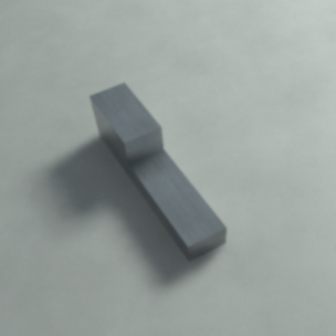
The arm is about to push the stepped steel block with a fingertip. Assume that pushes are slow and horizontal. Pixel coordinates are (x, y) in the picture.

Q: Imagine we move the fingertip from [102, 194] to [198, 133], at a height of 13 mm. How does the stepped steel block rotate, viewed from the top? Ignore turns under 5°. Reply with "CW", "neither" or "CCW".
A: CCW
